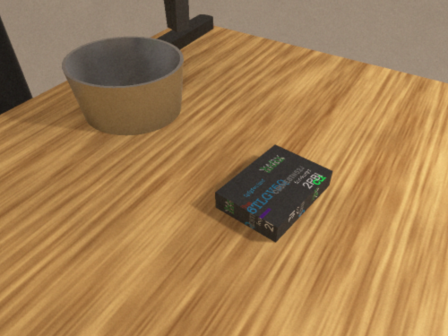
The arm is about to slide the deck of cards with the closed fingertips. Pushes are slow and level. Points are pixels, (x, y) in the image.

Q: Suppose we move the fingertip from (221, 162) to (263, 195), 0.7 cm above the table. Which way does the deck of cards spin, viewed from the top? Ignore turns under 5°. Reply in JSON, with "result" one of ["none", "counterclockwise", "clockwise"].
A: {"result": "counterclockwise"}
